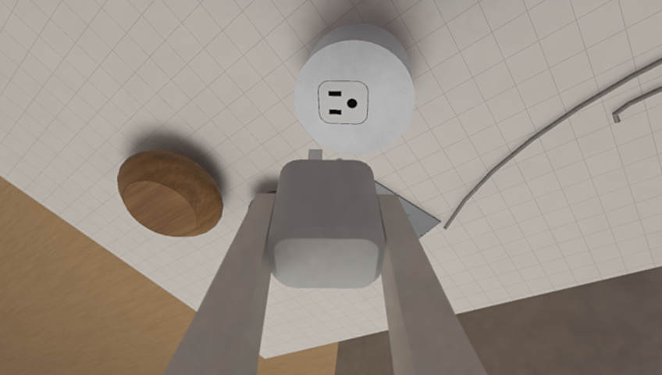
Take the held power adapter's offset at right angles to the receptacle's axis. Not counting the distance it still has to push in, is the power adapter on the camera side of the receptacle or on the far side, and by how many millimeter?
On the camera side, 4 mm.
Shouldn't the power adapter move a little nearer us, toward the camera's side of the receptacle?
No
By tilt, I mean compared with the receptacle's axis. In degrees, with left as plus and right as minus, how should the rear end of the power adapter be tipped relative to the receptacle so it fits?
+7.8°
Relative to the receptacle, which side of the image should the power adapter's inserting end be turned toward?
Right
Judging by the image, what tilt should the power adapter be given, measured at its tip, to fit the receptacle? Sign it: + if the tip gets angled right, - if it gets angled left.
7.8°
